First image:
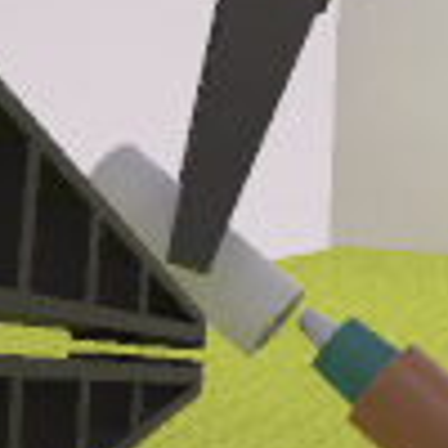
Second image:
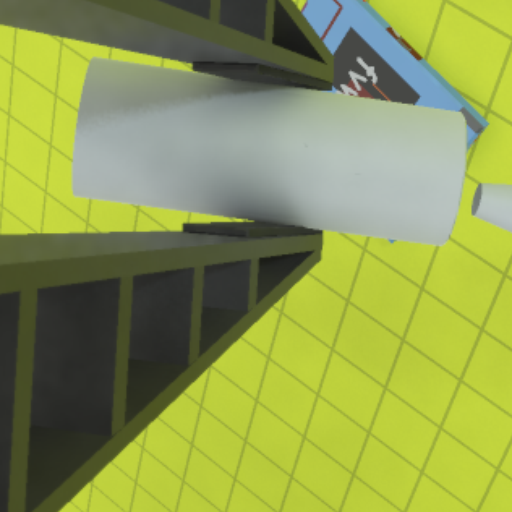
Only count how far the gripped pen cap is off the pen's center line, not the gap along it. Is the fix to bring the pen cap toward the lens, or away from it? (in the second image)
Toward the lens, 4.8 mm.
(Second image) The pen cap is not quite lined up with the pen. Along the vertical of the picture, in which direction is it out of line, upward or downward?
Upward
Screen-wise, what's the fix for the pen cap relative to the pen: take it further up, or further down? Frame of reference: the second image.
Take it further down on the screen.
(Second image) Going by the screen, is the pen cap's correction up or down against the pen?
The correction is down on the screen.
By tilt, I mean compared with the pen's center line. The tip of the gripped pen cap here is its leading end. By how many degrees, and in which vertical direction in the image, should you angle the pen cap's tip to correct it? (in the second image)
5° down
